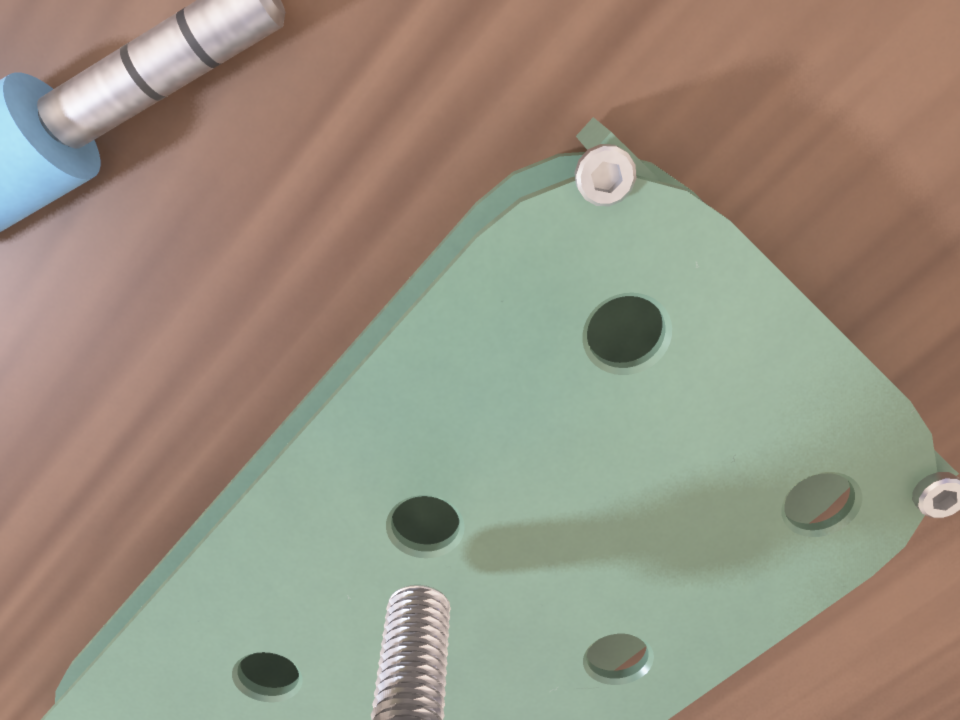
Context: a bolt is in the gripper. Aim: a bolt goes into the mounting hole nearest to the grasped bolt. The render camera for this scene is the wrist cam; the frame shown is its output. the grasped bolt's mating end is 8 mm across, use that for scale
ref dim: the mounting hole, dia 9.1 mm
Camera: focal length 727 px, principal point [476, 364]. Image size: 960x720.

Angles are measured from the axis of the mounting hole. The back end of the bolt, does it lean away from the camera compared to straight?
Yes
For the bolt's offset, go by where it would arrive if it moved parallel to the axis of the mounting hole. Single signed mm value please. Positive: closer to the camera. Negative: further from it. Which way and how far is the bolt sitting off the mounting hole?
-5.9
